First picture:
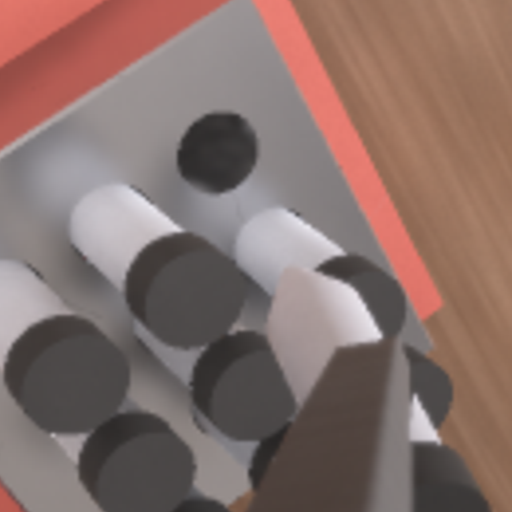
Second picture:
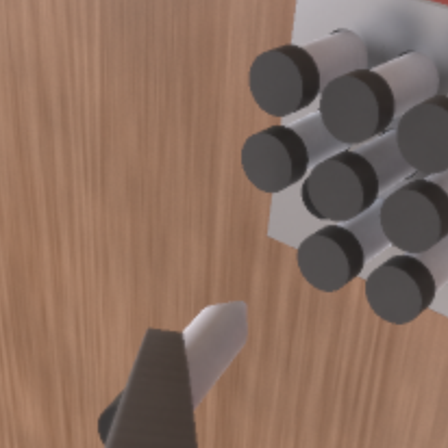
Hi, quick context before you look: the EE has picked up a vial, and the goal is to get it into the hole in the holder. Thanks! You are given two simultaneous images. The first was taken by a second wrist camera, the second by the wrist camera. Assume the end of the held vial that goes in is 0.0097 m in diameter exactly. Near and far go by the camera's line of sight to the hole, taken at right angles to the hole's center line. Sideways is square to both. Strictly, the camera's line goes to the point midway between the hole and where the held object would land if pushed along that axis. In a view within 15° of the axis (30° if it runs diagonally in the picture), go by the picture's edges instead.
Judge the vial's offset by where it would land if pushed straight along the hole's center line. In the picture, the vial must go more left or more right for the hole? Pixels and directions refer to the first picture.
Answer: More right
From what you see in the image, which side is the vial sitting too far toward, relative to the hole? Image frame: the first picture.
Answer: The left
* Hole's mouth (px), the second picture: [321, 196]
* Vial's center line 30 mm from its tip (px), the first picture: [382, 452]
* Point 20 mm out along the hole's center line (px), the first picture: [294, 208]
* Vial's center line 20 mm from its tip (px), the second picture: [195, 362]
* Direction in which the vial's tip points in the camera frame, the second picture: [0.37, -0.49, 0.79]
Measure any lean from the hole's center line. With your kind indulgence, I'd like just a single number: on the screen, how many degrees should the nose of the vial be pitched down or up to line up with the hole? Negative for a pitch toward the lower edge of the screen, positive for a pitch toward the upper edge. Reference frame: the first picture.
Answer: -6°
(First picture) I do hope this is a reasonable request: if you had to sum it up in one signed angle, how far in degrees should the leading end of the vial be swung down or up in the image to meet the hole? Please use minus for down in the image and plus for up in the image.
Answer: -6°
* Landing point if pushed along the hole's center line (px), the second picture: [349, 233]
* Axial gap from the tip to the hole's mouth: 38.9 mm
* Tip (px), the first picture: [292, 275]
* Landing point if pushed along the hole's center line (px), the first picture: [139, 154]
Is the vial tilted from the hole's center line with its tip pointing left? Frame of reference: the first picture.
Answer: No
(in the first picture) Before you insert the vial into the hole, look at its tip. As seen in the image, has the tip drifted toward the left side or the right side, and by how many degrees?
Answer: The right side, 13 degrees
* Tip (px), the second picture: [241, 306]
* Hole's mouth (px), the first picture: [218, 153]
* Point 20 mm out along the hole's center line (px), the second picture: [267, 228]
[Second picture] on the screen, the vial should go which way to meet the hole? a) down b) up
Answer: b
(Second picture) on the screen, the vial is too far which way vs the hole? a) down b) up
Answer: a
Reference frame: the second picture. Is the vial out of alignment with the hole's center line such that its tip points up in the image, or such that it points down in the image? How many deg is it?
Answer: Up, 10 degrees
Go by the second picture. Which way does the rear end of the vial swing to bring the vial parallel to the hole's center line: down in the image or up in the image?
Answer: Up
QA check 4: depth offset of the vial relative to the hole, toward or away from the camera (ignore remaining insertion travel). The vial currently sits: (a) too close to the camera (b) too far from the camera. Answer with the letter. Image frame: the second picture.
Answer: a
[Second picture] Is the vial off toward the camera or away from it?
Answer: toward
